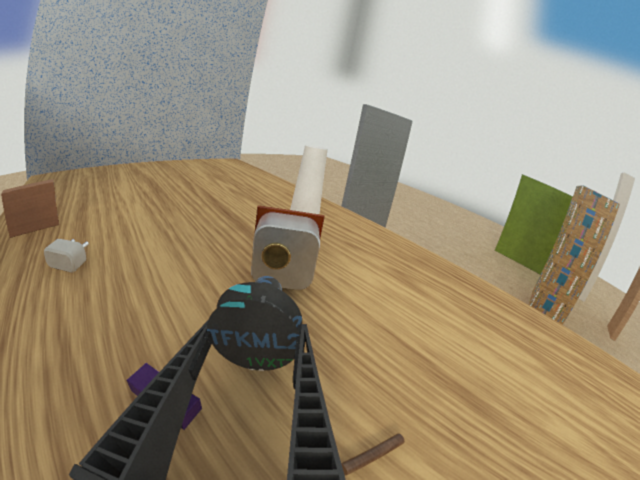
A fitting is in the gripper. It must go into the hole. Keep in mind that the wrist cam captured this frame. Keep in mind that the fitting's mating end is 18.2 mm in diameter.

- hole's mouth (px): [275, 257]
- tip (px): [267, 287]
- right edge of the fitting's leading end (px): [280, 290]
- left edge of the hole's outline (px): [263, 255]
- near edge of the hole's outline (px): [278, 246]
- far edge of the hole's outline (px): [274, 268]
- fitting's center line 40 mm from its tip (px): [256, 327]
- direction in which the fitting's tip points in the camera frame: [0.00, -0.38, 0.92]
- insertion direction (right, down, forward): [-0.05, -0.42, 0.90]
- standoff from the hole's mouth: 30.4 mm
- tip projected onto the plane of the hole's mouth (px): [272, 264]
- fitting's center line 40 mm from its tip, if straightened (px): [260, 330]
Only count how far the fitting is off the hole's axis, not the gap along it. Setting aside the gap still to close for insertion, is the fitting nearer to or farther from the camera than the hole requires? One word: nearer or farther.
farther
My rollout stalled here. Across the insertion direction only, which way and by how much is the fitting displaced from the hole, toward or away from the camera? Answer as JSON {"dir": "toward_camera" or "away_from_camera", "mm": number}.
{"dir": "away_from_camera", "mm": 6.2}
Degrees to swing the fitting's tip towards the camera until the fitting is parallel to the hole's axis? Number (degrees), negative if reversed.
2
